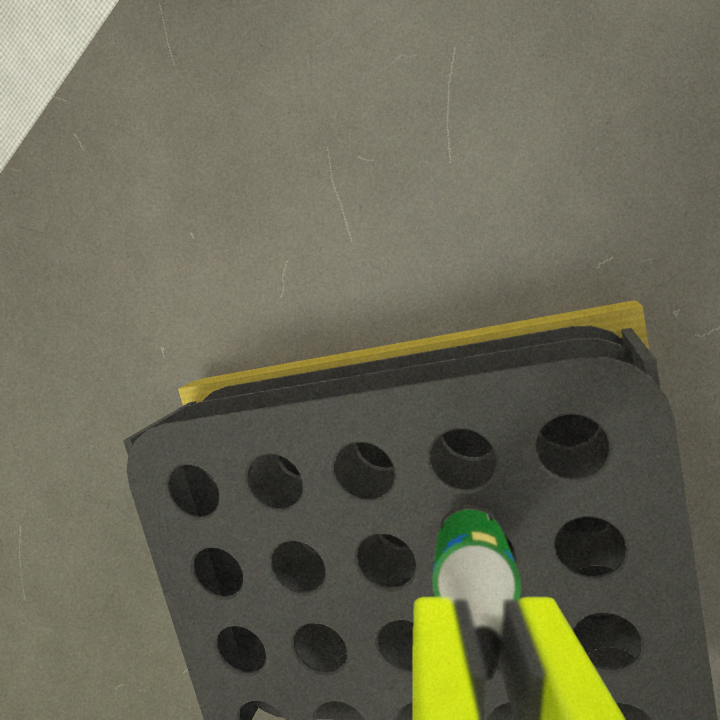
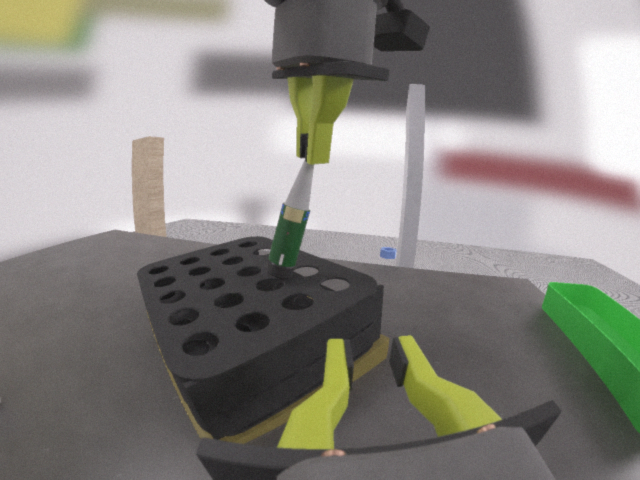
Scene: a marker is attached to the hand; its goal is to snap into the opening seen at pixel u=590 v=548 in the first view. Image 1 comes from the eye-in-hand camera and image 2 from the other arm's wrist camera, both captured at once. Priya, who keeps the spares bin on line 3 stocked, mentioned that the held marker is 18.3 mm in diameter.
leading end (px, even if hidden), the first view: (470, 536)
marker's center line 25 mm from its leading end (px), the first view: (472, 558)
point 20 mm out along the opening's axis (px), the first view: (597, 591)
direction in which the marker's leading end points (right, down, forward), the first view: [0.15, 0.07, 0.99]
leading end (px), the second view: (279, 273)
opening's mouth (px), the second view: (297, 300)
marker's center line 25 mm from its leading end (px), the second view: (288, 238)
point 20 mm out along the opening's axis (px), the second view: (294, 269)
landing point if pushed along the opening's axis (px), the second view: (279, 279)
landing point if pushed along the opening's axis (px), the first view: (471, 528)
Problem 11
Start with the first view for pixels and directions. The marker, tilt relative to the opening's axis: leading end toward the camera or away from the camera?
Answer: away
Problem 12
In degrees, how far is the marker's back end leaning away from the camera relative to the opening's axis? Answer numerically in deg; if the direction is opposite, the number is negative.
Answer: -18
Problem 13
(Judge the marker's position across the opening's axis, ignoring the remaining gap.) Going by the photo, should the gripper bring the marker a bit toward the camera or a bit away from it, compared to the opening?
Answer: A bit away from the camera, 3.0 mm.
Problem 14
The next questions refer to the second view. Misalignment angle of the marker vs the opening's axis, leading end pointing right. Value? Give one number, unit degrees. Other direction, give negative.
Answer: -19
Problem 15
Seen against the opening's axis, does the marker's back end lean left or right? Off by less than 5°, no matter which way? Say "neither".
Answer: right
